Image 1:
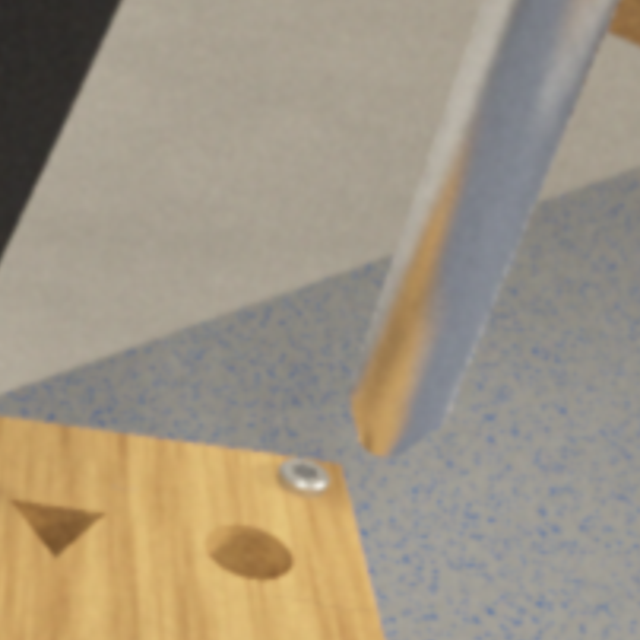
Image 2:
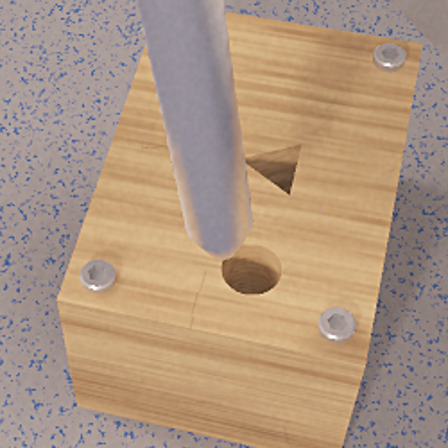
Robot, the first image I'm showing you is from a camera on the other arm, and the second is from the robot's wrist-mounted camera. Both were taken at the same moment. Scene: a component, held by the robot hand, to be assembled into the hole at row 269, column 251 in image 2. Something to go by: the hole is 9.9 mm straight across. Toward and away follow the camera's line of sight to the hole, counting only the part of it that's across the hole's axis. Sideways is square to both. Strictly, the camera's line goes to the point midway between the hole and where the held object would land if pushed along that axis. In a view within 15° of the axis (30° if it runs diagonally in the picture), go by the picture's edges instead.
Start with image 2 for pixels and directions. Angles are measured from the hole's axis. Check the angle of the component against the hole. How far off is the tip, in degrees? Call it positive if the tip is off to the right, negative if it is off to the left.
+8°
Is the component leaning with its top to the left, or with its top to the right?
Top to the left
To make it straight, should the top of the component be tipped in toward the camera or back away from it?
It should be tipped 2 degrees in toward the camera.
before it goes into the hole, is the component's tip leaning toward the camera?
yes
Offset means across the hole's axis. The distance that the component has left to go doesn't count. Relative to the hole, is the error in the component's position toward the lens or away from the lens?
Toward the lens
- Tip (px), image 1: (382, 441)
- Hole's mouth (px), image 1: (248, 551)
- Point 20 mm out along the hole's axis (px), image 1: (289, 407)
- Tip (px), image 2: (223, 246)
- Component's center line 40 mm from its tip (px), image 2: (188, 47)
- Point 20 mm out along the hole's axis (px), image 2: (257, 197)
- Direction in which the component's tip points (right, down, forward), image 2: [0.17, 0.56, 0.81]
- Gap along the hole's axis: 19.3 mm
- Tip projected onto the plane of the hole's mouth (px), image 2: (220, 312)
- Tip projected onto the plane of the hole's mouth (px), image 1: (335, 582)
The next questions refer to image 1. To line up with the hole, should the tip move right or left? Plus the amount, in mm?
Left, 9.7 mm
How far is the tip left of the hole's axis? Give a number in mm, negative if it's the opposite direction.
-9.7
